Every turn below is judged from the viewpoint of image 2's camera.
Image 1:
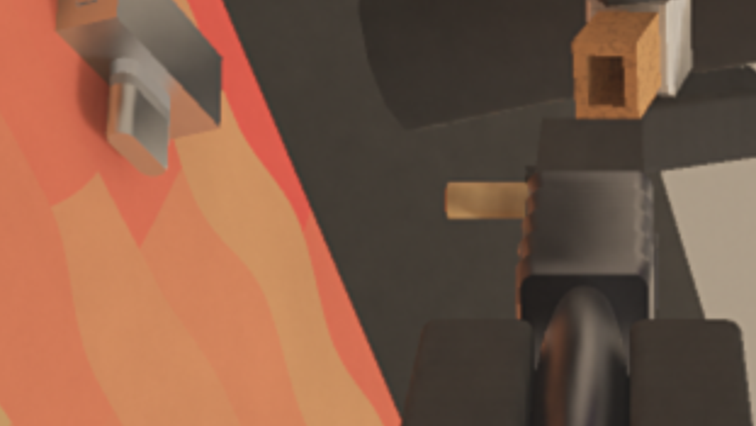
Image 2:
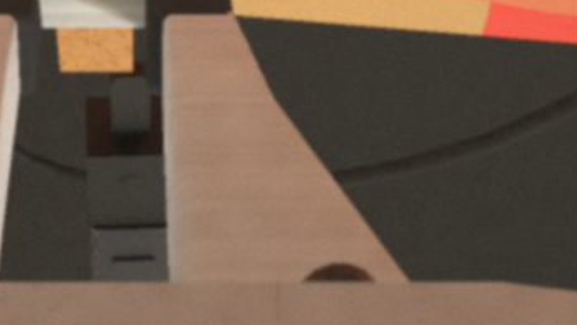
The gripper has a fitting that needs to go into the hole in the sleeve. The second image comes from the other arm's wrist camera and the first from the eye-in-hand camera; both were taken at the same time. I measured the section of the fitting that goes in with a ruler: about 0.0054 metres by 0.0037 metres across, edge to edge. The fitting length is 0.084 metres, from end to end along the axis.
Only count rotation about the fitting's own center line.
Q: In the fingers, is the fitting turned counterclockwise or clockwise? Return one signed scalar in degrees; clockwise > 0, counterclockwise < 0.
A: 0.0
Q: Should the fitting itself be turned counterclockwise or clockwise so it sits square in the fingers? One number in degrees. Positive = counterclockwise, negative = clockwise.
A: 0.0
